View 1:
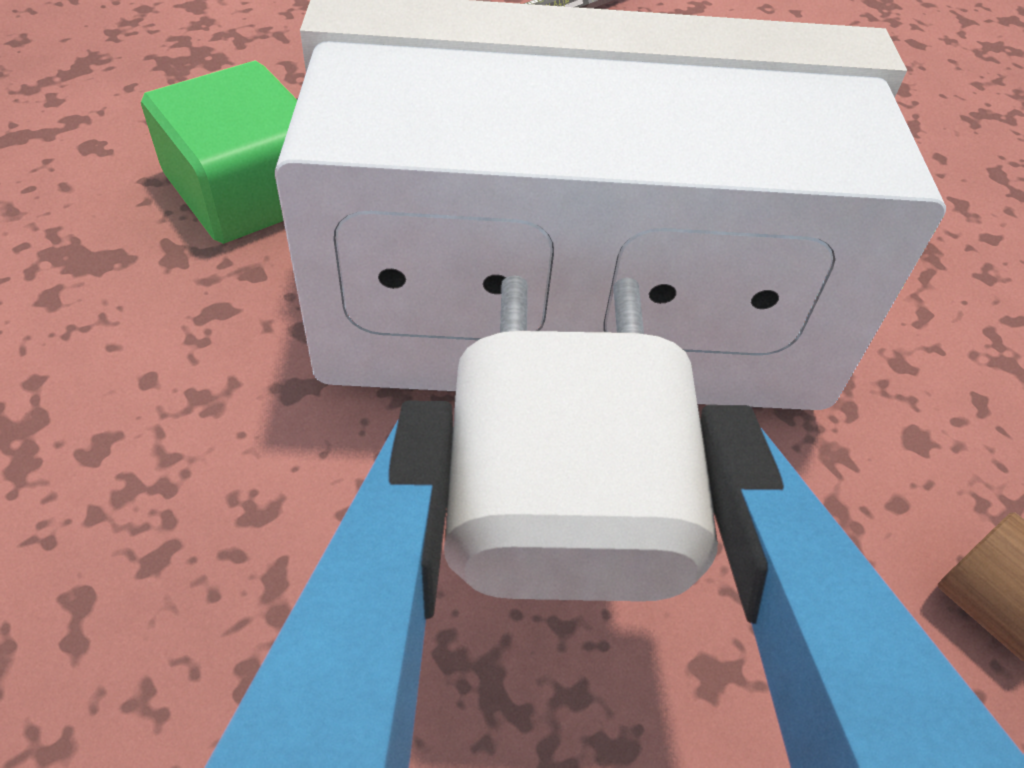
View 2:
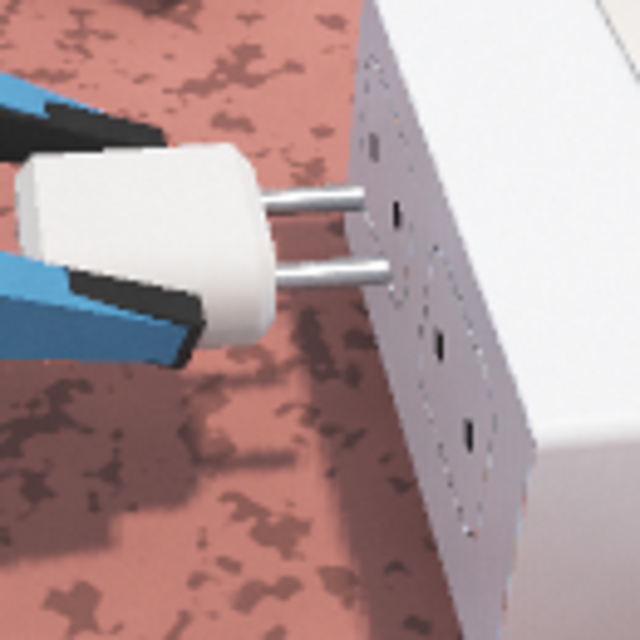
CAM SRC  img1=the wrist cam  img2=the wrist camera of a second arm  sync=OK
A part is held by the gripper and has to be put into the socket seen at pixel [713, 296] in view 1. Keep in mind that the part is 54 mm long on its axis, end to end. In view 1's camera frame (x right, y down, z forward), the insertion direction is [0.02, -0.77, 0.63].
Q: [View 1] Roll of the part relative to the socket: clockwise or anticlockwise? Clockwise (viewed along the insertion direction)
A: anticlockwise

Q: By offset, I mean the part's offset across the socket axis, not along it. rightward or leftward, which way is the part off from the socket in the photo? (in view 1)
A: leftward

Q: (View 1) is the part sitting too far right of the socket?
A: no

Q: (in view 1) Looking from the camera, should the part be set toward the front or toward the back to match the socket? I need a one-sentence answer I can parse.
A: It should be set toward the back.
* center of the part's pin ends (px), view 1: (570, 283)
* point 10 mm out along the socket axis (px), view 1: (721, 337)
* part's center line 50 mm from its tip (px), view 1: (579, 545)
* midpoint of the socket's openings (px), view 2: (453, 388)
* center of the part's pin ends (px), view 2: (375, 232)
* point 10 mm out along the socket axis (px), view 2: (387, 394)
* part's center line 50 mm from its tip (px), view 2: (49, 256)
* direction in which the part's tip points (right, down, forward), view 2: [0.98, -0.07, 0.17]
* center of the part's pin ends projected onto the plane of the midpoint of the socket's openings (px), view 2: (417, 229)
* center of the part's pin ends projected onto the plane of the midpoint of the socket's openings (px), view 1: (569, 257)
